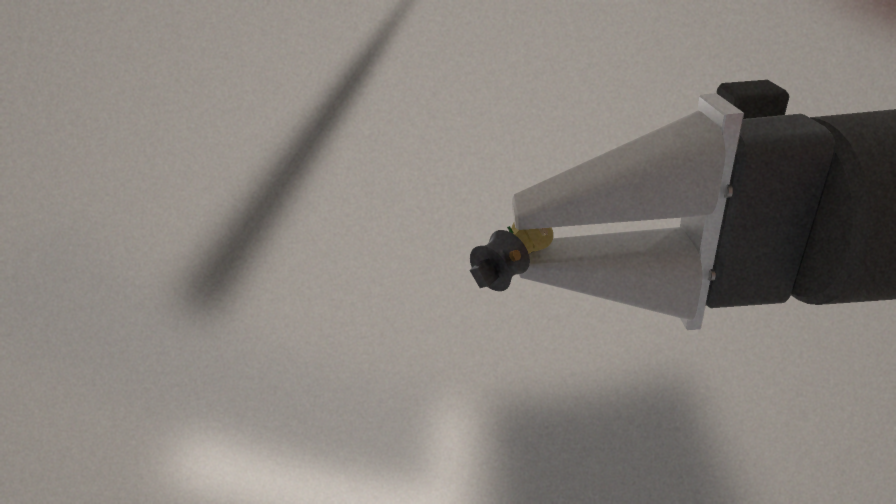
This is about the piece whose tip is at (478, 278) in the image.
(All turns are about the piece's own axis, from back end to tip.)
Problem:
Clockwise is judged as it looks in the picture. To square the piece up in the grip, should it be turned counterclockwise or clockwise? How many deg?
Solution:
Clockwise, 32 deg
